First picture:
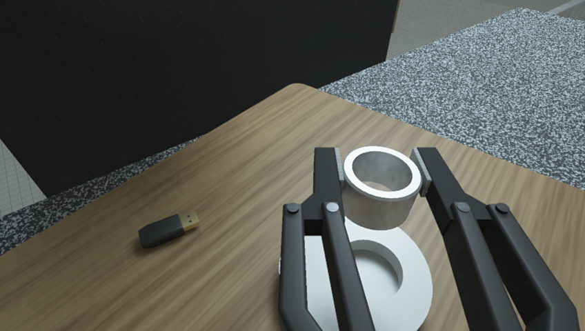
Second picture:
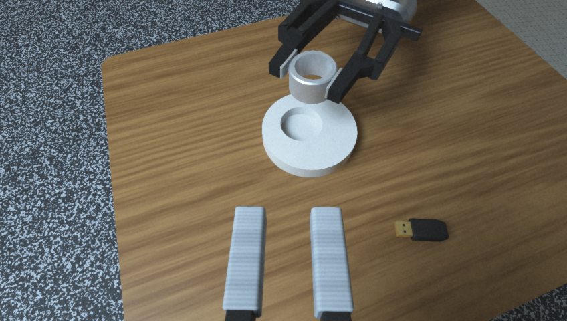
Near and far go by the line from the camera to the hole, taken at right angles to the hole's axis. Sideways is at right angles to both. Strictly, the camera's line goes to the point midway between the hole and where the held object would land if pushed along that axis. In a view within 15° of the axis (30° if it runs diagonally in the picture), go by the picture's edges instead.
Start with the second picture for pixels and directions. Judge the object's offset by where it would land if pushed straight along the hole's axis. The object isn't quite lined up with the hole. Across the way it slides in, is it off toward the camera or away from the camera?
toward
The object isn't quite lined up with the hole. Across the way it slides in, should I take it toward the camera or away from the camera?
away
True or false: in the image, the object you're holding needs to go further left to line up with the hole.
True
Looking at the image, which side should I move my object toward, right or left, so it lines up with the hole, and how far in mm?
Left, 5.1 mm
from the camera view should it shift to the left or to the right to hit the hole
to the left
